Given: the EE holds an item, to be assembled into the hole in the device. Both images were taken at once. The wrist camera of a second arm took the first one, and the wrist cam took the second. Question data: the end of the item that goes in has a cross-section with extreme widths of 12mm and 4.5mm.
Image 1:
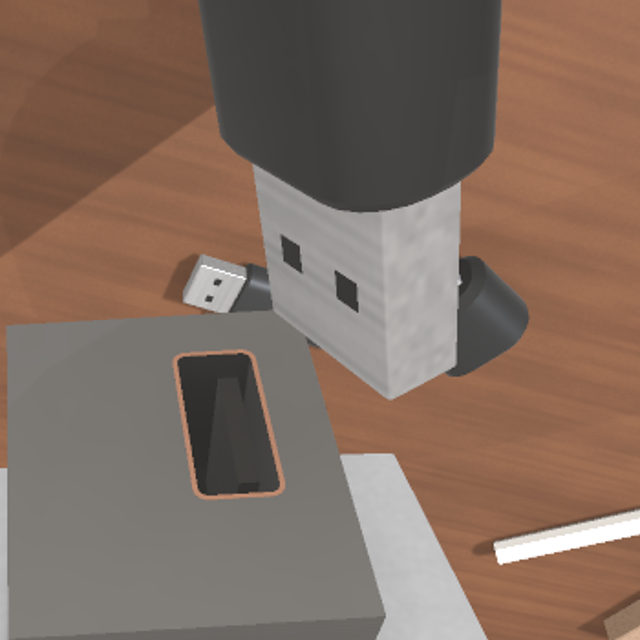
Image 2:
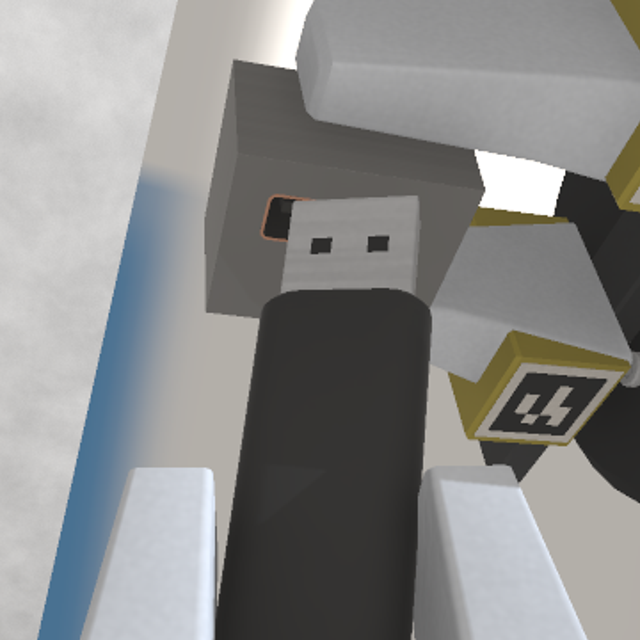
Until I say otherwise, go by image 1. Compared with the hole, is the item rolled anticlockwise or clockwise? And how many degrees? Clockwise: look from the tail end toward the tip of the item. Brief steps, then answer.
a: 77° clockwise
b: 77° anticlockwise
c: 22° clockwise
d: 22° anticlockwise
Across its tip, its midline runs from (326, 355) to (390, 321)
Matched to the hole, that would run from (320, 347) to (397, 329)
So it's rolled about 22° anticlockwise
Final answer: d
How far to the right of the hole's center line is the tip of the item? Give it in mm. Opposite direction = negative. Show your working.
Tip at (358, 338), hole at (225, 420)
Gap along the axis ≈ 7.2 mm
Pushed straight in, it lands at (335, 422)
Its miss has a component of 107.9 px to the right
Scale that way ≈ 15.39 px/mm
Offset = 107.9 / 15.39 = 7.0 mm
Final answer: 7.0
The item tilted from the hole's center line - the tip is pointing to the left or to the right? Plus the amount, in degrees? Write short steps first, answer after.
Tip at (358, 338)
10 mm back along its center line: (348, 181)
If it were straight, that would be at (400, 186)
The difference has a component of 51.6 px to the left
At about 20.04 px/mm, that's 51.6 / 20.04 = 2.6 mm
Its tail end leans asin(2.6 / 10) = 15° that way, so its tip points to the right
Final answer: Right, 15°
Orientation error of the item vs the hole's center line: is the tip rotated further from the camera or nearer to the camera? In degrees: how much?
Nearer, 3°
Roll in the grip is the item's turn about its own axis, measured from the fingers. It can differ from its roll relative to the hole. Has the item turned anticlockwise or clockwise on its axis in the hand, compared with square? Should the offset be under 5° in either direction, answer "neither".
Anticlockwise
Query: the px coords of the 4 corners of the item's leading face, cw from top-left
(271, 312), (331, 281), (458, 368), (389, 404)
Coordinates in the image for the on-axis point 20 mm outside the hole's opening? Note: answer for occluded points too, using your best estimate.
(264, 132)
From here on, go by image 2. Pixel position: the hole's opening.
(324, 224)
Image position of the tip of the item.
(357, 212)
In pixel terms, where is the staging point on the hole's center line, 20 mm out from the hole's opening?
(341, 360)
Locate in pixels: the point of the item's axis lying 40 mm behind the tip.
(315, 605)
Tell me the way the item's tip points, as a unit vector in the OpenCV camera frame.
[0.13, -0.92, 0.36]
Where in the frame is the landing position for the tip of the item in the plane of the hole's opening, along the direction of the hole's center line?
(349, 167)
